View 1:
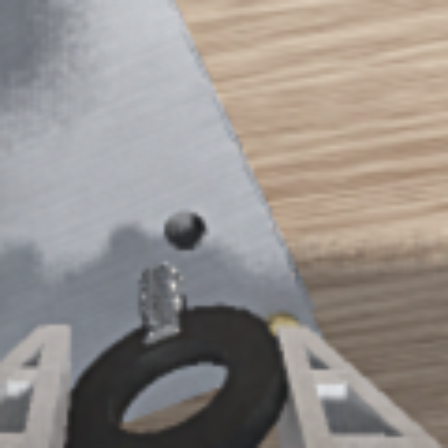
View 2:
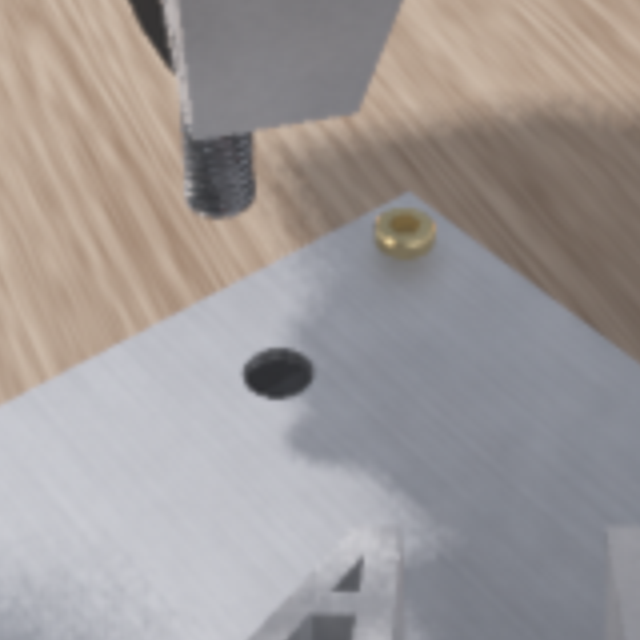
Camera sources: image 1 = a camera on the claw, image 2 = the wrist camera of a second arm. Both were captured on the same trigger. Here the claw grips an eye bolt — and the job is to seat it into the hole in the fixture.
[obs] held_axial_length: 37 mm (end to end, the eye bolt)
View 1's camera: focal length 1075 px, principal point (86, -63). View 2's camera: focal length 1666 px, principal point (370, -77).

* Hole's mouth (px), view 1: (185, 231)
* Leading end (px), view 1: (161, 282)
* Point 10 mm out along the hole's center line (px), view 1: (188, 264)
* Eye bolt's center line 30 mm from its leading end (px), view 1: (177, 435)
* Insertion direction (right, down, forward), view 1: [0.04, -0.22, 0.98]
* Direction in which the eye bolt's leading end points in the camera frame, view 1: [0.01, -0.21, 0.98]
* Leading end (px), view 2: (220, 198)
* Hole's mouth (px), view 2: (278, 373)
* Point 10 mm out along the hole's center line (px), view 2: (277, 290)
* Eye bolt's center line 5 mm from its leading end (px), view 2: (218, 148)
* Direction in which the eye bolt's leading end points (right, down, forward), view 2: [-0.01, 0.88, 0.47]
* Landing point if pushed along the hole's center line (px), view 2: (226, 419)
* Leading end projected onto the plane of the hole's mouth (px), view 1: (156, 196)
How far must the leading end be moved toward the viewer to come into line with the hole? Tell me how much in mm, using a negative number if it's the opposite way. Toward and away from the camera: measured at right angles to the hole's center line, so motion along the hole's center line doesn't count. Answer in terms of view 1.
-6.1
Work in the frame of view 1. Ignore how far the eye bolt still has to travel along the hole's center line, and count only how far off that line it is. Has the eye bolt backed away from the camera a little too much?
No
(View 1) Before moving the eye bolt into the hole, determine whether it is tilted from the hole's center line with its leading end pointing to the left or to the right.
Left
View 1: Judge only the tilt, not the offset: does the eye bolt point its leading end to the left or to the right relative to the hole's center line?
Left
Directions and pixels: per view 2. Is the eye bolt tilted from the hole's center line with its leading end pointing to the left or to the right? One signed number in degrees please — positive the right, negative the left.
1
